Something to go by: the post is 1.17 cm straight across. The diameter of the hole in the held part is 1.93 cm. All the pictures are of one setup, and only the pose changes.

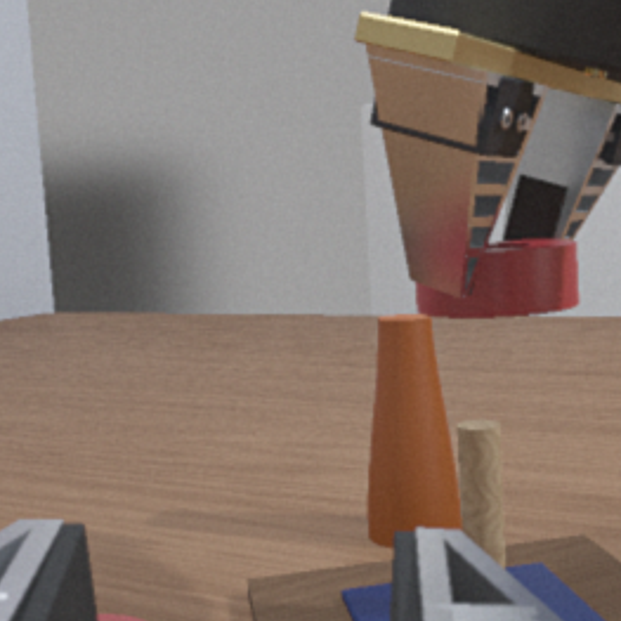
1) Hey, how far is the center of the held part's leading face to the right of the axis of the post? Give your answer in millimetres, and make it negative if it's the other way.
6.3

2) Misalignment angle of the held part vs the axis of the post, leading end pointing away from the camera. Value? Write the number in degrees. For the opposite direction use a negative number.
1
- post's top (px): (478, 424)
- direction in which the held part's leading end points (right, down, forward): [0.06, 0.99, 0.11]

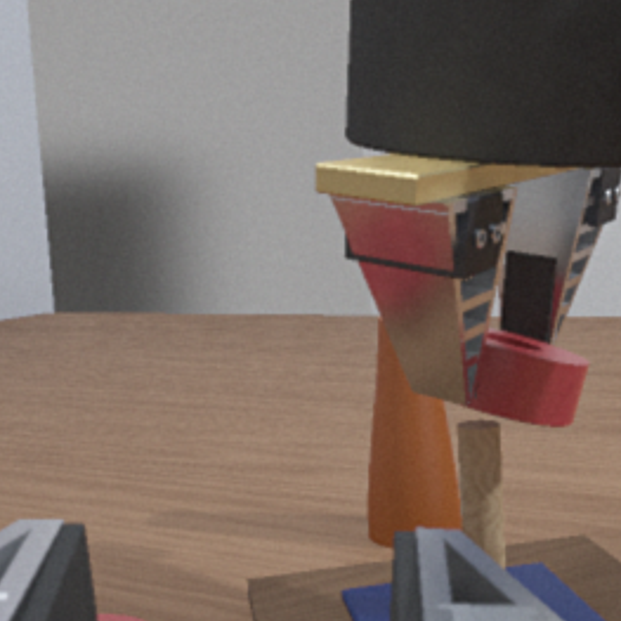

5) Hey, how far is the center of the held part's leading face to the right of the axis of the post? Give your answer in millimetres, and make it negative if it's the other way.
3.9
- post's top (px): (478, 424)
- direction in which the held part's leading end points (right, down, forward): [-0.24, 0.96, 0.10]

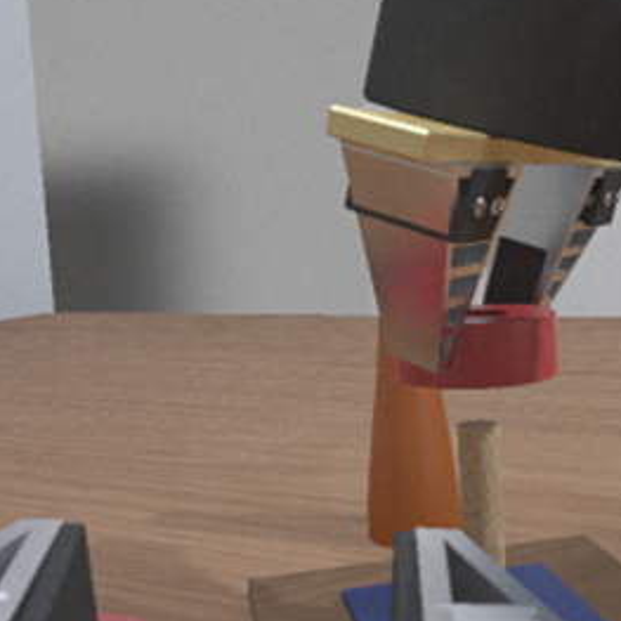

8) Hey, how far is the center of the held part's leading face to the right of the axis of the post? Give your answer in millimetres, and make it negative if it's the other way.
0.0

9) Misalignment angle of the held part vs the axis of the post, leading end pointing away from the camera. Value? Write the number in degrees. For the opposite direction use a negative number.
0
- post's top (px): (478, 424)
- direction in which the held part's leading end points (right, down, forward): [0.05, 0.99, 0.10]
